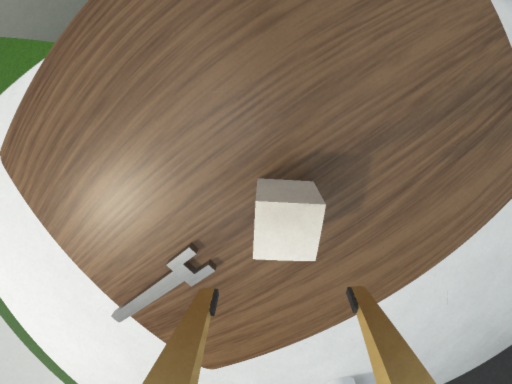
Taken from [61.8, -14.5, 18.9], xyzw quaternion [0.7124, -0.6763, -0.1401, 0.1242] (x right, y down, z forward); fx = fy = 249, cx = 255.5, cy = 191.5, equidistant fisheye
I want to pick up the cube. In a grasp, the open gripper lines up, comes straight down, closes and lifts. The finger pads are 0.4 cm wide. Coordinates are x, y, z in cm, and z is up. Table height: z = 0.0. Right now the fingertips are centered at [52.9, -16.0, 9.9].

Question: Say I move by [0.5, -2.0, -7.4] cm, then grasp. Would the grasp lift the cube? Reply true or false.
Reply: false
